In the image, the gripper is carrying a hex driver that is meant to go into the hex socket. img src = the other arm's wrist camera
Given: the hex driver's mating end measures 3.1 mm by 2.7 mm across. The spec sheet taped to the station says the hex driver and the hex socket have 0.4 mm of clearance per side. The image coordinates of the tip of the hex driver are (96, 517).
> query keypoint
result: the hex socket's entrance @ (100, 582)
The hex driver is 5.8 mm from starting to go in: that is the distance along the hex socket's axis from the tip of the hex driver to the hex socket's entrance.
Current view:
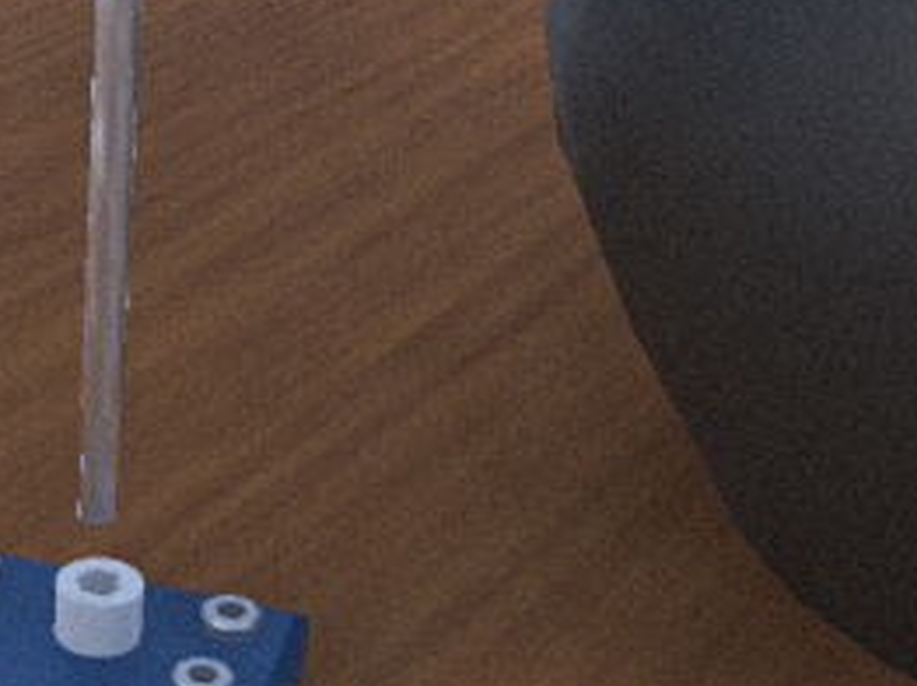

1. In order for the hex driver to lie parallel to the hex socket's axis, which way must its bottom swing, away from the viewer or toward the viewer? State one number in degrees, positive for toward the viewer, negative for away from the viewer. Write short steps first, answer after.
If it were straight, the hex driver would be seen about 58° from end-on
It's seen about 57° from end-on
Its top leans 58 - 57 = 1° toward the viewer, so its bottom points away from the viewer
Answer: 1
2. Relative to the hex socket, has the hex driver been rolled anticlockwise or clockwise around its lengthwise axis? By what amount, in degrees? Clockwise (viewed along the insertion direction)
Hard to tell from this view: probably between 39 deg clockwise and 2 deg clockwise. I'd look again from closer, or from another side.
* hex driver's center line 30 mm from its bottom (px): (111, 169)
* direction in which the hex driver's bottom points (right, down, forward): [-0.01, 0.88, 0.47]
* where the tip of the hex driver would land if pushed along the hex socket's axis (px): (93, 579)
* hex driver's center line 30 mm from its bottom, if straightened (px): (113, 167)
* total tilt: 1 deg
